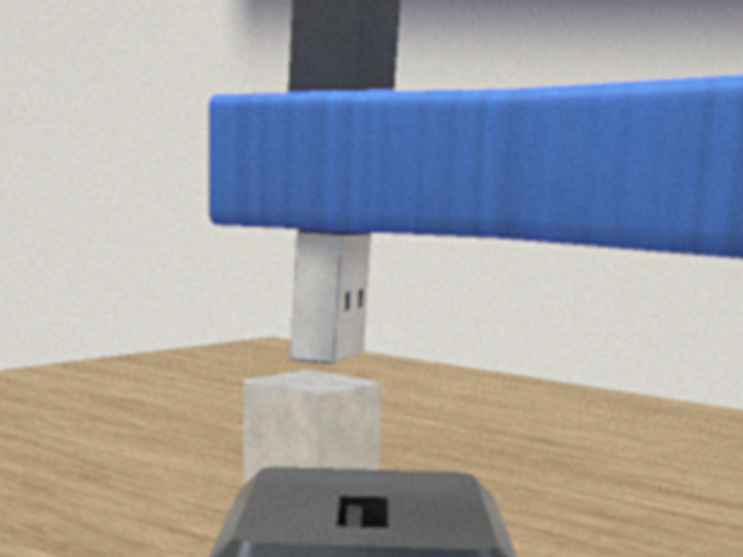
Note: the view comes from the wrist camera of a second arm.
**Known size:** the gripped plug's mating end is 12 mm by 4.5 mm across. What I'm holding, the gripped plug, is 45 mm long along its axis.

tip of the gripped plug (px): (328, 356)
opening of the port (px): (363, 511)
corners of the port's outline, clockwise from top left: (339, 495), (388, 496), (389, 528), (335, 527)
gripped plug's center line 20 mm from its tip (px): (340, 145)
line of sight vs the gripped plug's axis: 83°
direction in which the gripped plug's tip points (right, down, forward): [-0.06, 0.97, 0.22]
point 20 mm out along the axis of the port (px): (369, 312)
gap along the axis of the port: 16 mm
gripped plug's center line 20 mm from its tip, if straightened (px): (332, 144)
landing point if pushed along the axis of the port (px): (324, 510)
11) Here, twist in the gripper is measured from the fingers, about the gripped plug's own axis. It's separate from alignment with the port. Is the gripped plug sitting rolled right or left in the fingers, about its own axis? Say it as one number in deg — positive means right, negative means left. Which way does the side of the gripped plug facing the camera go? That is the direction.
13
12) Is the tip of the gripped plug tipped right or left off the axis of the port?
left
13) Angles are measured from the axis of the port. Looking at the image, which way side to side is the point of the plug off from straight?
Left
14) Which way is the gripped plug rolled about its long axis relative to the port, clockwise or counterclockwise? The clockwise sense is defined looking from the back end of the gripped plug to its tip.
clockwise
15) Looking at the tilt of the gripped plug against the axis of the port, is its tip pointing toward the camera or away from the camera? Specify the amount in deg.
1° toward
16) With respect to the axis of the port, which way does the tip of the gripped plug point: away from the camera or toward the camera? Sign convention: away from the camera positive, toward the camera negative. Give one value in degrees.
-1
